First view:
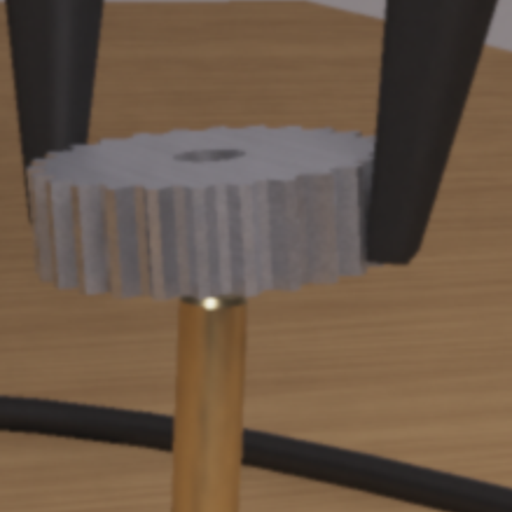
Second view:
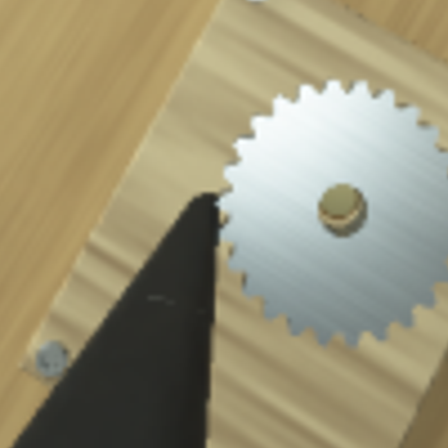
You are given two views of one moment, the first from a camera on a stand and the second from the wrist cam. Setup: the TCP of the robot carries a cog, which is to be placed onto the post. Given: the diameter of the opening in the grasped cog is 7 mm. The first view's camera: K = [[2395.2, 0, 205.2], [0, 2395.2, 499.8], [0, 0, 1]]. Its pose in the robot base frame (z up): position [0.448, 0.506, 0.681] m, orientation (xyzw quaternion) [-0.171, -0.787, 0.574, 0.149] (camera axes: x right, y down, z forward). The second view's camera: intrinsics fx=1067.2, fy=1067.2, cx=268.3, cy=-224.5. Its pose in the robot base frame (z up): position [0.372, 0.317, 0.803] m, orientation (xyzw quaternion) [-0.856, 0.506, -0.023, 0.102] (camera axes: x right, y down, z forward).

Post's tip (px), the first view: (213, 293)
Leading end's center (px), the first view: (215, 259)
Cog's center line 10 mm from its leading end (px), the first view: (209, 156)
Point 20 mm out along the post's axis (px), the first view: (221, 86)
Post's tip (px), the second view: (337, 196)
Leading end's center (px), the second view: (337, 200)
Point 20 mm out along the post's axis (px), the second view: (337, 224)
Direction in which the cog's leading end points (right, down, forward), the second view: [-0.01, 0.26, 0.97]
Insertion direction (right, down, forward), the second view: [0.06, 0.20, 0.98]
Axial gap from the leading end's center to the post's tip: 3.4 mm
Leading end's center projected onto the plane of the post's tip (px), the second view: (337, 196)
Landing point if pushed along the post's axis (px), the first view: (213, 293)
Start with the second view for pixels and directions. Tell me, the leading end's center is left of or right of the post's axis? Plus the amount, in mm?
0.0 mm
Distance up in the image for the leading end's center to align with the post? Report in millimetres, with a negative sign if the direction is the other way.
0.0
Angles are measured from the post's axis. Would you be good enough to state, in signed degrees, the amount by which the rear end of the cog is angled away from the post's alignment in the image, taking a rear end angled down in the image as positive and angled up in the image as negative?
-3°
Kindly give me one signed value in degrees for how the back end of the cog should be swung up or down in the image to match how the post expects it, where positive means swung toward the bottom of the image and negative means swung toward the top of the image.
+3°
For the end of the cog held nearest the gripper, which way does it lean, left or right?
right
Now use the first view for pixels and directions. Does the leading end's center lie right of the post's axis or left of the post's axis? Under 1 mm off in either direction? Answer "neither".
neither
